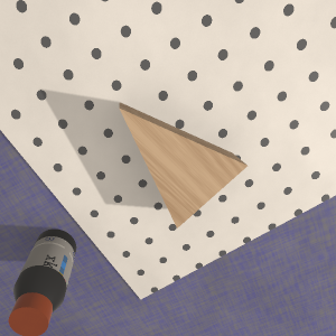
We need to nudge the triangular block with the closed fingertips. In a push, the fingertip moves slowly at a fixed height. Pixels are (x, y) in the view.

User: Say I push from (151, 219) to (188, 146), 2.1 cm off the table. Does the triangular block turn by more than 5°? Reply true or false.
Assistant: true
